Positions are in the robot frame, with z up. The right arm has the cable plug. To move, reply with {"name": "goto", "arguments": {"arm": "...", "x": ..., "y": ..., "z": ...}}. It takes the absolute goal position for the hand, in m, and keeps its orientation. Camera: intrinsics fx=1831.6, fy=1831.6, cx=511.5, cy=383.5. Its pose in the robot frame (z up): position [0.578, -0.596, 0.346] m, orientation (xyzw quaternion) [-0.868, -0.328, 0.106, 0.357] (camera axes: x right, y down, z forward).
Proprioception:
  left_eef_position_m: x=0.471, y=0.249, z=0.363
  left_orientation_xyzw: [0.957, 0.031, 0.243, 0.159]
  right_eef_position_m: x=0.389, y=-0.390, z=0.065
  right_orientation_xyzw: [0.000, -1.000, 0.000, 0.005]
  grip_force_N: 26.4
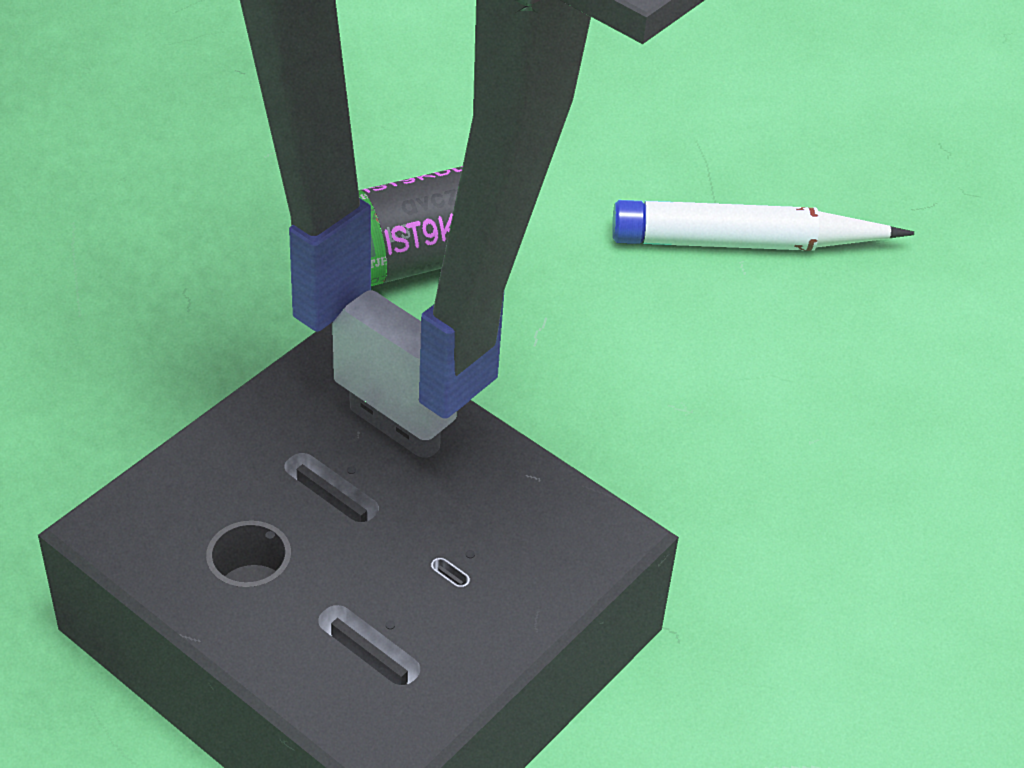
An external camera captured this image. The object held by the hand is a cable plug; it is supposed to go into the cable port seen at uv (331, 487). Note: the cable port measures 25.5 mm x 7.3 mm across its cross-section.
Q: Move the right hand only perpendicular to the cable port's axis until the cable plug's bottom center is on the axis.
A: {"name": "goto", "arguments": {"arm": "right", "x": 0.390, "y": -0.411, "z": 0.065}}
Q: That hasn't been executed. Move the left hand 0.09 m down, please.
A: {"name": "goto", "arguments": {"arm": "left", "x": 0.471, "y": 0.249, "z": 0.273}}
